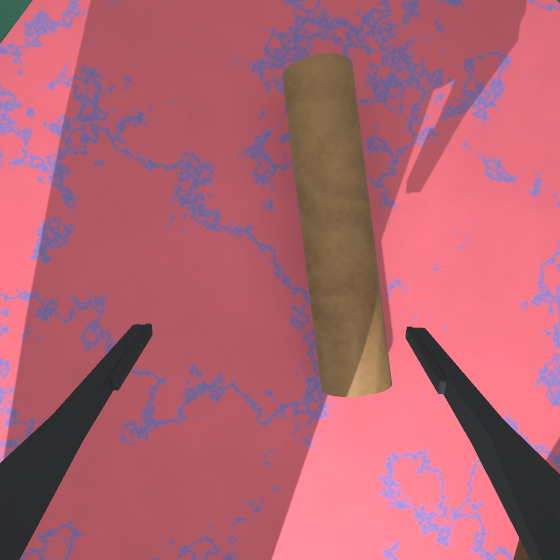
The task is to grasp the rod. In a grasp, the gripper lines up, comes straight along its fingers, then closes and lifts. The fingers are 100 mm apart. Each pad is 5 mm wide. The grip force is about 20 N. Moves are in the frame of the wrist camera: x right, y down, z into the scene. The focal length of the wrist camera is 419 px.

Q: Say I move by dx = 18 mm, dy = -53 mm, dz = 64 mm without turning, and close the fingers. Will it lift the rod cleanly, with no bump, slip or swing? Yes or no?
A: Yes
